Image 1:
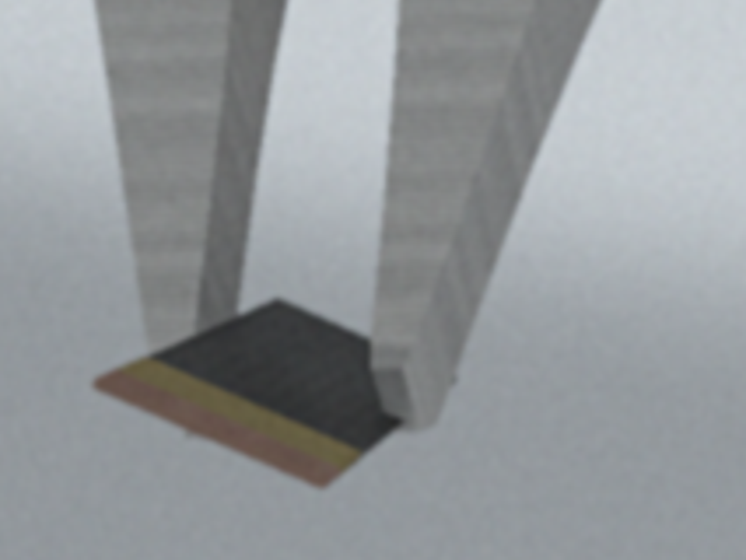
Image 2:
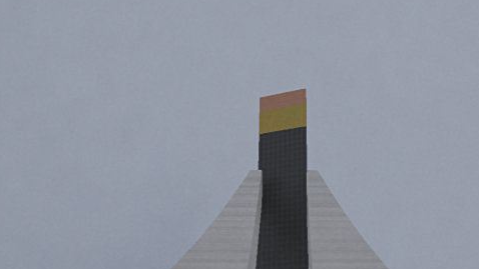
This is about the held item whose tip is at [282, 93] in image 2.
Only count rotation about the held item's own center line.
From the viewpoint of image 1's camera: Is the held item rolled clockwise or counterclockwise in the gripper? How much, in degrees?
clockwise, 26.1°
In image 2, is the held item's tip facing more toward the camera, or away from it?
away
